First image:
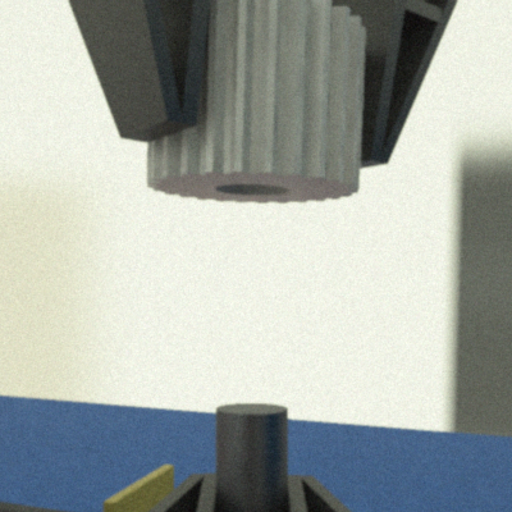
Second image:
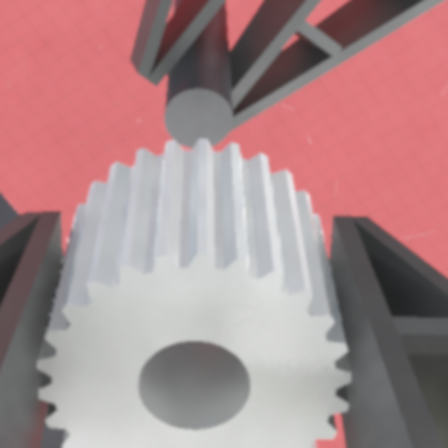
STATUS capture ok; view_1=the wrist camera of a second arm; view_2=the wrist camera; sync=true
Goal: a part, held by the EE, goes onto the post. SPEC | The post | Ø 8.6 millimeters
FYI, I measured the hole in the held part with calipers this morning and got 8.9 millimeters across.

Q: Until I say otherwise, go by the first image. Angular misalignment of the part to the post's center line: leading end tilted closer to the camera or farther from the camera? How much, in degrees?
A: Farther, 2°
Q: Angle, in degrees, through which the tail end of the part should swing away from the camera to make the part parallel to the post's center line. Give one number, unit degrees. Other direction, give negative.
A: 2
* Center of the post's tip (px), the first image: (251, 408)
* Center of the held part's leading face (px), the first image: (252, 190)
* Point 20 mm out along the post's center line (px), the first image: (252, 239)
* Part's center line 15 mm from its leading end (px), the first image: (256, 60)
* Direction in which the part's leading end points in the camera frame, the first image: [-0.03, 1.00, 0.06]
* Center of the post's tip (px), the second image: (198, 119)
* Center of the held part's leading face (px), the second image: (196, 251)
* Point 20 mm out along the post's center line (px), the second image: (197, 215)
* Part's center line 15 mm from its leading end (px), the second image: (194, 360)
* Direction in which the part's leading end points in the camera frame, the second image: [0.00, -0.34, 0.94]
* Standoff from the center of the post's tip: 25.8 mm
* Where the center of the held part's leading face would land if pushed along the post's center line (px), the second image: (198, 119)
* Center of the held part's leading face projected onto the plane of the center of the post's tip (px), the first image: (252, 408)
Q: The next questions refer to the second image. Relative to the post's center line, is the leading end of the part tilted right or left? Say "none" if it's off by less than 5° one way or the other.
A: none
